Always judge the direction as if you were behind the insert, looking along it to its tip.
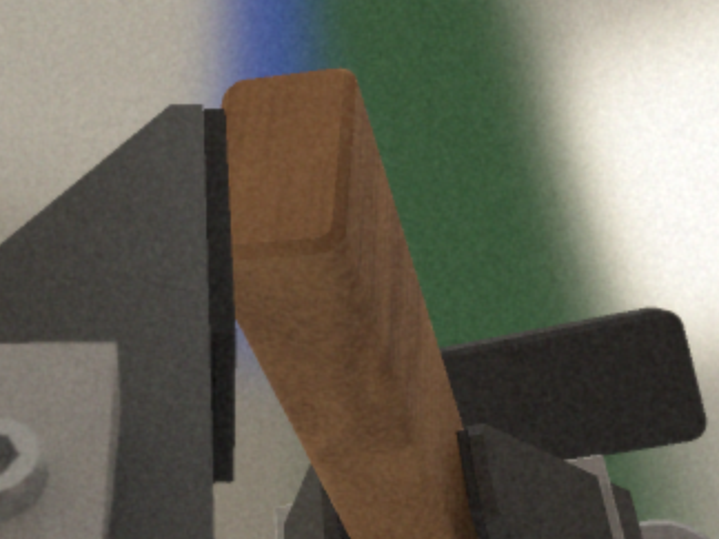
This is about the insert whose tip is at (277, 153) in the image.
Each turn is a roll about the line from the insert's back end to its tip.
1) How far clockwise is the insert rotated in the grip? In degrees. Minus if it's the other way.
-9
